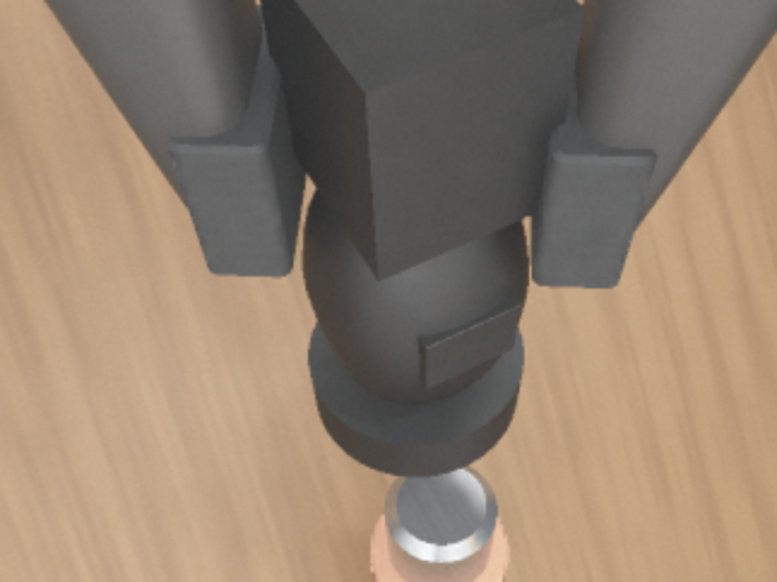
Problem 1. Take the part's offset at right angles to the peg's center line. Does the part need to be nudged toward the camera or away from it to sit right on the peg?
Toward it
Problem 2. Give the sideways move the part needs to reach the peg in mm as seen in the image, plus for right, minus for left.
+4 mm
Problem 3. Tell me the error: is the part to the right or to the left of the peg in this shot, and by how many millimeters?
To the left, 4 millimeters
